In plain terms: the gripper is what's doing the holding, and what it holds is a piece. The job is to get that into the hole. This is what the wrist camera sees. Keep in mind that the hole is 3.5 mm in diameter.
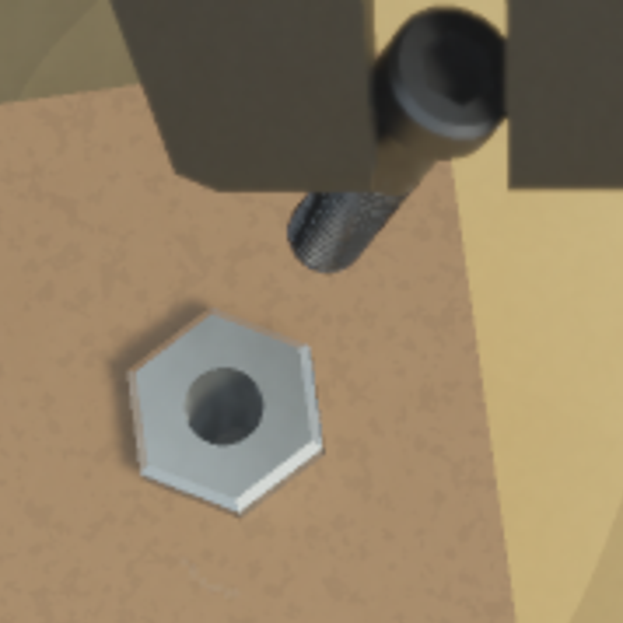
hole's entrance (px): (223, 406)
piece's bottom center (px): (323, 237)
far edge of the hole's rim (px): (213, 369)
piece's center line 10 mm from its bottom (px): (404, 135)
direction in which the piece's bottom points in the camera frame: [-0.32, 0.14, 0.94]
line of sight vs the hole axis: 16°
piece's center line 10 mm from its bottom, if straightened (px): (304, 145)
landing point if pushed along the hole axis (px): (357, 398)

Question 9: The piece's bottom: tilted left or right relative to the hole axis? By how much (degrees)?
20° left
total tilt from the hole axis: 20°
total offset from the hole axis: 6 mm
